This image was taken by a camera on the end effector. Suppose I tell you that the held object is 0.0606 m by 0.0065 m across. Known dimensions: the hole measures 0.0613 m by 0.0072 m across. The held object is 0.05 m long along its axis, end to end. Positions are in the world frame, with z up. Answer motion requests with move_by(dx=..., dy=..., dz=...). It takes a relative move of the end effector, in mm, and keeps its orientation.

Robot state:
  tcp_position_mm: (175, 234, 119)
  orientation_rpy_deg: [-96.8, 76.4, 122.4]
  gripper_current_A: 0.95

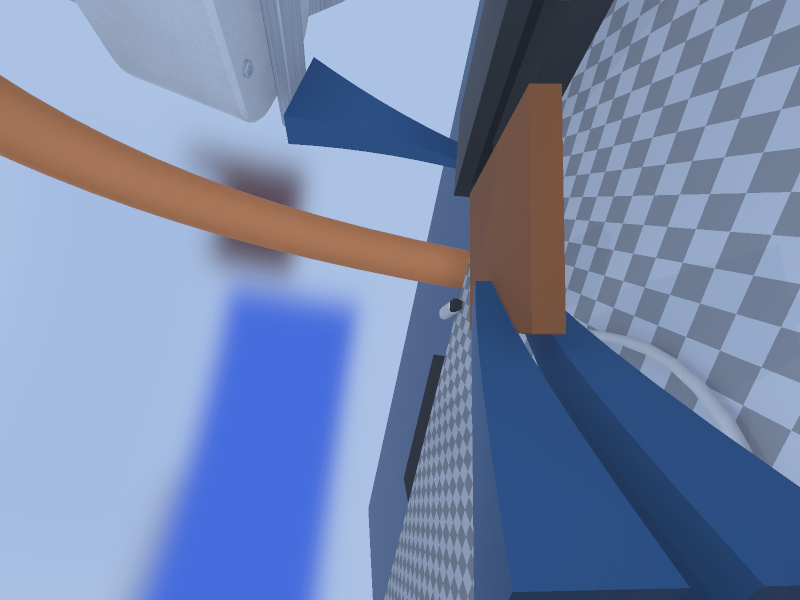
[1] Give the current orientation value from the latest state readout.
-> [-96.8, 76.4, 122.4]

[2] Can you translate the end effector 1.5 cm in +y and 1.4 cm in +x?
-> move_by(dx=14, dy=15, dz=0)
